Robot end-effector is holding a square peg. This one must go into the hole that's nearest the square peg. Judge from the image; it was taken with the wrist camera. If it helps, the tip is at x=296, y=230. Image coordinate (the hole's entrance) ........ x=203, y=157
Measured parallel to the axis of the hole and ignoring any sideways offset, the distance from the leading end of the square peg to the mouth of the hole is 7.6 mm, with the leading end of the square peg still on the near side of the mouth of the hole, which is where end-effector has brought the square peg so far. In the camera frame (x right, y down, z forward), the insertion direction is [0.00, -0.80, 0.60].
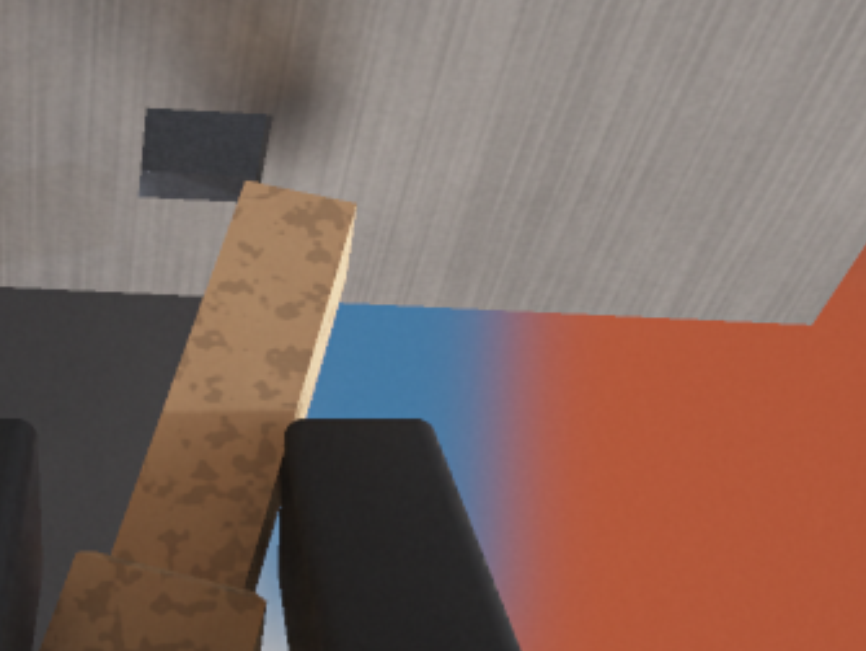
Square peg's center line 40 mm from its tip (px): x=174, y=608
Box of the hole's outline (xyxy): [138, 107, 273, 203]
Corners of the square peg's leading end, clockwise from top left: x=245, y=180, x=357, y=203, x=345, y=278, x=240, y=256
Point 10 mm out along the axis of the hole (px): x=205, y=237
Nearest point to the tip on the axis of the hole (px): x=205, y=217
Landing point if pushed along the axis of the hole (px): x=292, y=171
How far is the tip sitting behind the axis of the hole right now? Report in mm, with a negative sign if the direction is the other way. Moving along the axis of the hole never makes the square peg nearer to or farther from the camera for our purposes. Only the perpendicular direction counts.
2.5
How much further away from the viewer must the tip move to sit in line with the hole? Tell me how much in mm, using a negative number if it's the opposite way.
-2.5
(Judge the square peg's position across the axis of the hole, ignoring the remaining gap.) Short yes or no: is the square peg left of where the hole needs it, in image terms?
No
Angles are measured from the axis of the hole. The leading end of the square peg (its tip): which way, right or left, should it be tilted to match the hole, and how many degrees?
Left, 16°
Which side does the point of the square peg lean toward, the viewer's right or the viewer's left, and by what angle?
The viewer's right, 16°
